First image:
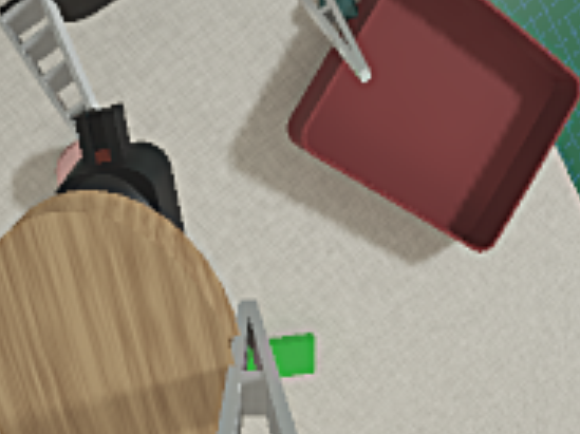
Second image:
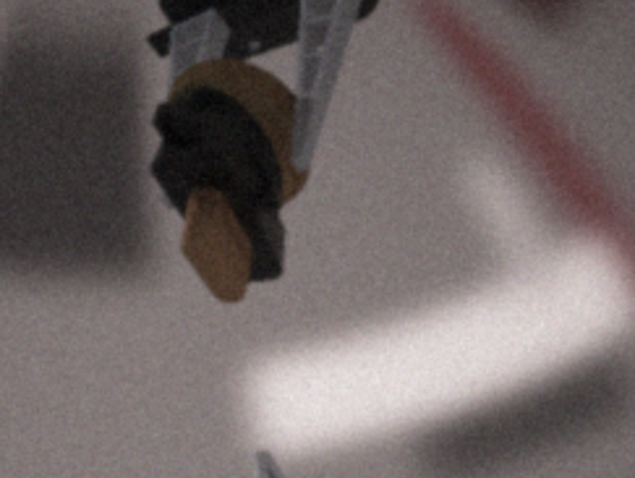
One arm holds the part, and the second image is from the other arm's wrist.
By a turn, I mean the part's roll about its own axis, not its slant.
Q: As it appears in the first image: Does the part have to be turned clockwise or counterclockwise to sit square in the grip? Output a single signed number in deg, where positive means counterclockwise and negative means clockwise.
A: -8
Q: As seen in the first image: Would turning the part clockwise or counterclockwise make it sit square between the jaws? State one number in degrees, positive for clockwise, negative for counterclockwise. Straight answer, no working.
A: +8
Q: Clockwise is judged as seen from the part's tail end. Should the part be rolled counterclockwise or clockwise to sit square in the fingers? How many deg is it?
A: 8° clockwise
